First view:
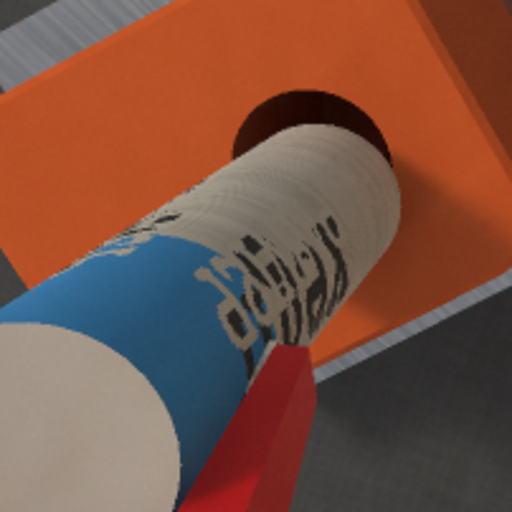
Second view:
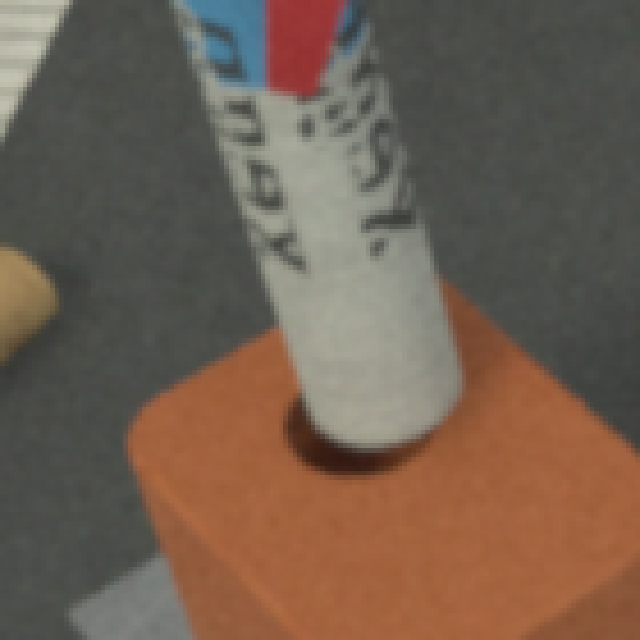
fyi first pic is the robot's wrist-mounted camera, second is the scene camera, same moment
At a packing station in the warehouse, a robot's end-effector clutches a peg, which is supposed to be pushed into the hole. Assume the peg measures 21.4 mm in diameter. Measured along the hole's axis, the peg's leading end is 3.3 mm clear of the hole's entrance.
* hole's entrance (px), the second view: (362, 419)
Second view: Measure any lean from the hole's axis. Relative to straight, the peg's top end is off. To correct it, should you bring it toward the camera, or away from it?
toward
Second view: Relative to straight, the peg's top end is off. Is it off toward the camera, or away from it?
away
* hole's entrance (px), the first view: (312, 168)
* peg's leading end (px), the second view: (385, 389)
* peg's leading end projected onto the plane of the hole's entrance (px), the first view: (326, 196)
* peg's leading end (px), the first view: (319, 203)
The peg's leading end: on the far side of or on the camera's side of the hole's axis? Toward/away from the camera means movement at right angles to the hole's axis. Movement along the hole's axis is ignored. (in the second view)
far side
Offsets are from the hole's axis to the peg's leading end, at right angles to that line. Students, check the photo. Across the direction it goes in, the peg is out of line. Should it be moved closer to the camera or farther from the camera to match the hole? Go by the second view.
Closer
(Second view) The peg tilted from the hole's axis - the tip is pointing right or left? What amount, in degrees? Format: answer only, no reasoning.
right, 3 degrees
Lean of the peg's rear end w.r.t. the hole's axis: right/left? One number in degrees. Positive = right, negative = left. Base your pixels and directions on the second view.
-3
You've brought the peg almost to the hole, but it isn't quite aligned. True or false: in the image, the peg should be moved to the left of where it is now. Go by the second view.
True
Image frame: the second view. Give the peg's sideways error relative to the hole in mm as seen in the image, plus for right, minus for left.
+4.0 mm
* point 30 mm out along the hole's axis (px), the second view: (326, 266)
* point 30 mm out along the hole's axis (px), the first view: (233, 232)
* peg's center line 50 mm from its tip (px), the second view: (301, 107)
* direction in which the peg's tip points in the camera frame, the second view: [0.08, 0.68, 0.73]
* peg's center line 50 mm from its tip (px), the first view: (198, 311)
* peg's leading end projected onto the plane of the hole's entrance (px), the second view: (388, 405)
